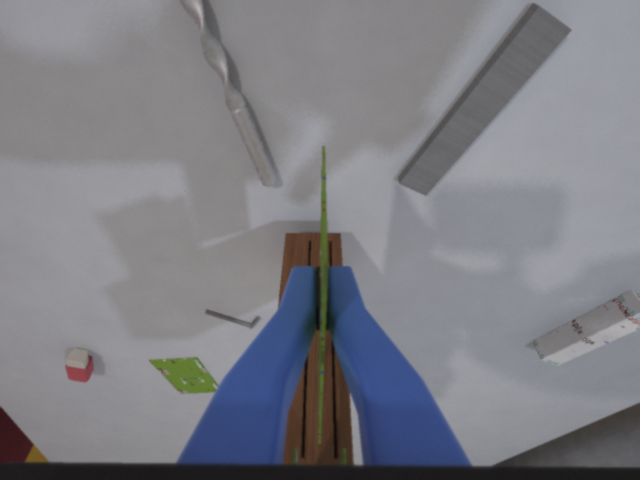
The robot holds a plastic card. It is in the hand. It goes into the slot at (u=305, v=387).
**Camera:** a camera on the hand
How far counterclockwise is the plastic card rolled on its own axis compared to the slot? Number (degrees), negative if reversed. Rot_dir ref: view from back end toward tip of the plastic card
0
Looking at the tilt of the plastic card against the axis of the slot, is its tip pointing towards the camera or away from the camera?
towards
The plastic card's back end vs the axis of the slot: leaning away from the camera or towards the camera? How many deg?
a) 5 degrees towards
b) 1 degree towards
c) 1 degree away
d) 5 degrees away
d
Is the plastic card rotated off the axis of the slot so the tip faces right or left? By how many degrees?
left, 1 degree
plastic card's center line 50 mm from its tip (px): x=321, y=289
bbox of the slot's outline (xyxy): [301, 334, 308, 454]
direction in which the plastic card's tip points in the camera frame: [0.00, 0.76, 0.65]
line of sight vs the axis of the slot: 24 degrees
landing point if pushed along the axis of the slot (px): x=319, y=387
